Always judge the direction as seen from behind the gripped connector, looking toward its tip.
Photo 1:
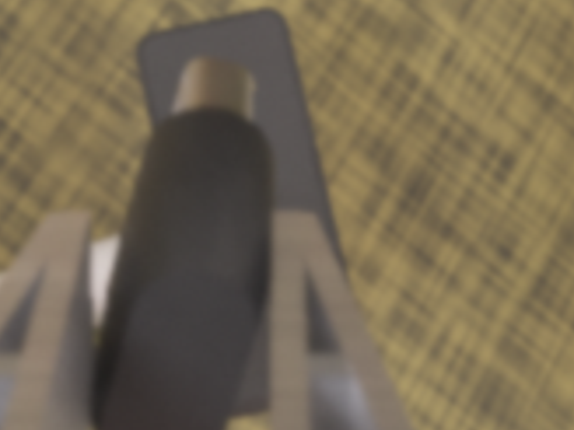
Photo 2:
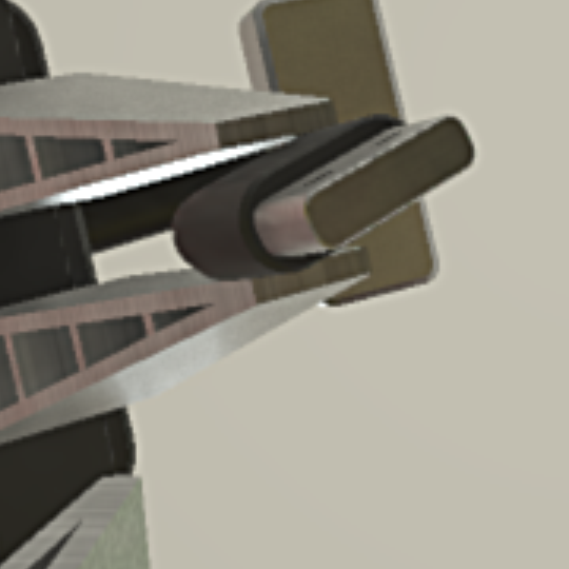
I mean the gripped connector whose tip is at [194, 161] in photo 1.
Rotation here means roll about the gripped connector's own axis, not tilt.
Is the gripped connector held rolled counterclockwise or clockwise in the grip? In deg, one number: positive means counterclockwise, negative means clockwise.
-15
